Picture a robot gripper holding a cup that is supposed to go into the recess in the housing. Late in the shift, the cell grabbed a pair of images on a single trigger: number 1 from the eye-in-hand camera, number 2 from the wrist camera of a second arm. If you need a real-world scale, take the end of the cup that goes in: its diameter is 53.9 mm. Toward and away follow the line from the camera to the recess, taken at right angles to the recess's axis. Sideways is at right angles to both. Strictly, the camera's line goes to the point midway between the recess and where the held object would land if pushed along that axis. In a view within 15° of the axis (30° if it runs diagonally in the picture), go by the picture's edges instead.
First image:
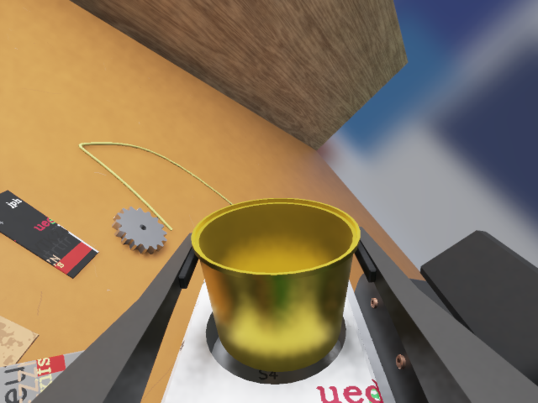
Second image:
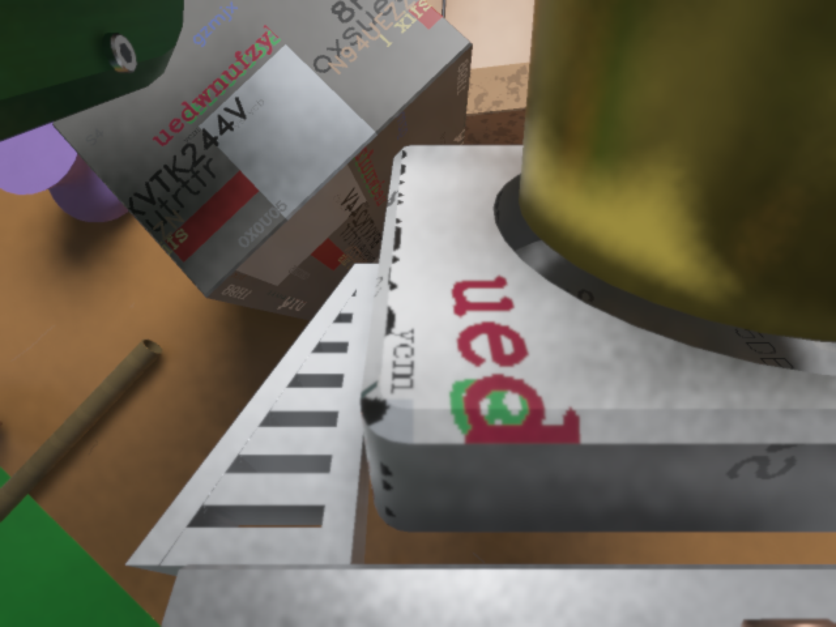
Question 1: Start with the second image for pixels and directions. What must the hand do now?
It's lined up and straight, so guide it straight in.
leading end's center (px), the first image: [278, 318]
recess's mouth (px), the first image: [275, 321]
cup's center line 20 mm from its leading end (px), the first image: [277, 281]
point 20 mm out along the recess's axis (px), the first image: [273, 284]
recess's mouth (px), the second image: [699, 222]
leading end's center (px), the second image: [707, 215]
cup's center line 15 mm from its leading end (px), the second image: [765, 100]
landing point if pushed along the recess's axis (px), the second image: [701, 227]
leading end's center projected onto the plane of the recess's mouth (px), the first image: [278, 322]
